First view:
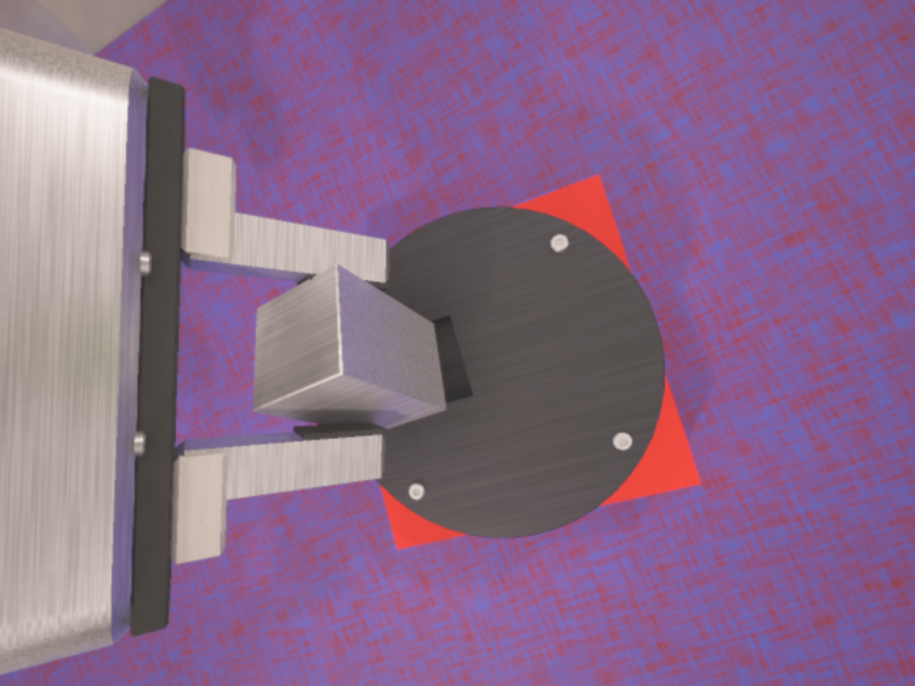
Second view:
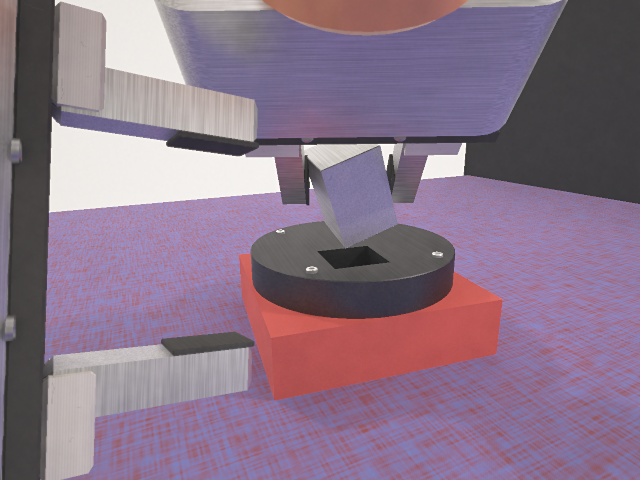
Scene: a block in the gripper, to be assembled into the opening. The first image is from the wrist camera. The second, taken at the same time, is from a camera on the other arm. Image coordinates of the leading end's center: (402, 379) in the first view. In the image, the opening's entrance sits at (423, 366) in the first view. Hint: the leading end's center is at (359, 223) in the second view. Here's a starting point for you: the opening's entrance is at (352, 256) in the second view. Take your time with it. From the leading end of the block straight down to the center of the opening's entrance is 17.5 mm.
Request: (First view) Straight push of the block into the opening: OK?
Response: No. Tilt the block's back end 16.9° down in the image and 17.2° closer to the camera, pivoting on its leading end. Shift the block 3.6 mm up in the image and 1.4 mm closer to the camera. Then slide it straight in.
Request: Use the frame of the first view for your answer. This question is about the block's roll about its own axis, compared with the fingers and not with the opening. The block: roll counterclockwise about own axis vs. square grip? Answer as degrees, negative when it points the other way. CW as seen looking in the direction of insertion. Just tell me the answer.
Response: 20.6
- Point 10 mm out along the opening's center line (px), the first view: (413, 367)
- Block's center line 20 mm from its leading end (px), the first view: (358, 362)
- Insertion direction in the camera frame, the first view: [0.22, 0.02, 0.98]
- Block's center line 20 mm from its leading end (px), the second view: (350, 189)
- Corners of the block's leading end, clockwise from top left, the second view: (325, 223), (372, 201), (397, 224), (345, 249)
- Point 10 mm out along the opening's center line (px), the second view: (352, 237)
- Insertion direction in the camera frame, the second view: [0.01, 0.96, 0.28]
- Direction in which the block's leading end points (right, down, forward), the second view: [0.27, 0.79, 0.56]
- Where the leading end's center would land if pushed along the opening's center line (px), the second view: (359, 257)
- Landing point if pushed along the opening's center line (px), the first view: (420, 377)
